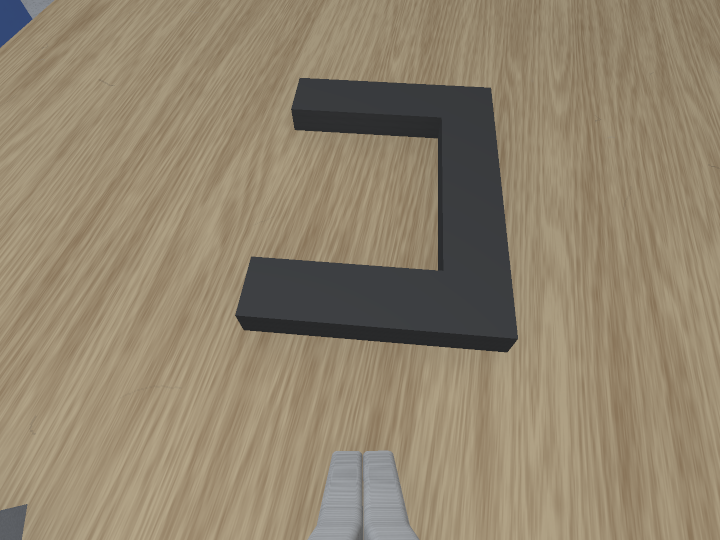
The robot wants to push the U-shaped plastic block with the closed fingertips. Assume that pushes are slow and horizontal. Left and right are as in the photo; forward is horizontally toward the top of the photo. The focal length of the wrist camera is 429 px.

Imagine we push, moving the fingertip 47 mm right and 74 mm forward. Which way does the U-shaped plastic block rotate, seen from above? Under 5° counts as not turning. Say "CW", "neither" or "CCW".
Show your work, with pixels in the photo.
The push goes from (362, 467) to (477, 269).
In the photo, it goes mostly up.
The center of mass is at (410, 192).
The push's line passes right of the center of mass.
Pushing up, right of the center of mass, turns it counterclockwise.
Answer: CCW

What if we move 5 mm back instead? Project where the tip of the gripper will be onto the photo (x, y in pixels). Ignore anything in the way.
(362, 486)
